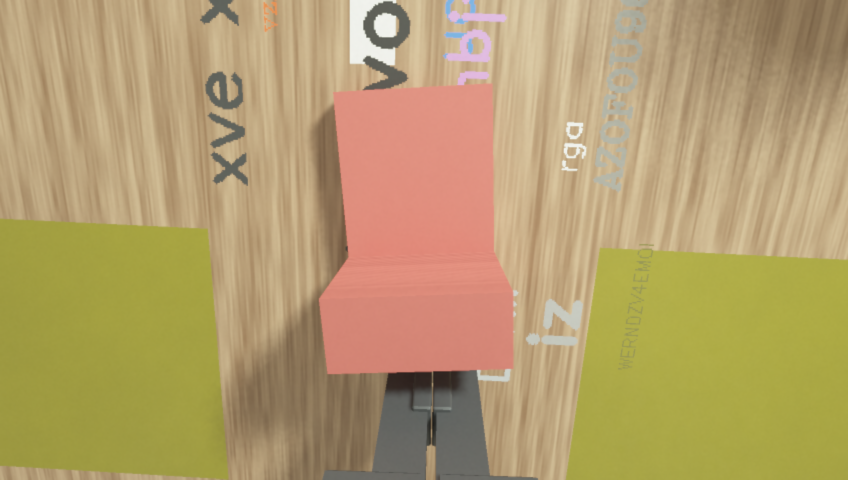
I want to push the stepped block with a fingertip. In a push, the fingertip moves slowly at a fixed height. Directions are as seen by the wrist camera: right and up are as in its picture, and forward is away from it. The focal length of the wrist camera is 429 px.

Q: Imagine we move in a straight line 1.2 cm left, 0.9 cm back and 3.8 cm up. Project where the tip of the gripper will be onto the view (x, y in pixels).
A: (398, 252)

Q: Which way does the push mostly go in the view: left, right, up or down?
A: up

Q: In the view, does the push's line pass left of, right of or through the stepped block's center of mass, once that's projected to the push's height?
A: Left of it

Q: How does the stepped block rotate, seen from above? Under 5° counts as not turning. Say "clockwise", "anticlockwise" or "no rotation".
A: clockwise

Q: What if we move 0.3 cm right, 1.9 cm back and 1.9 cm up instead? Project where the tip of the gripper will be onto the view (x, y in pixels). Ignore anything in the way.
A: (443, 315)

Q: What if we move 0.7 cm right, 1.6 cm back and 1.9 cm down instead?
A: (456, 432)

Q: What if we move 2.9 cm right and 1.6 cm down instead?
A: (516, 404)

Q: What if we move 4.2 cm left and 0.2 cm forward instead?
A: (315, 358)
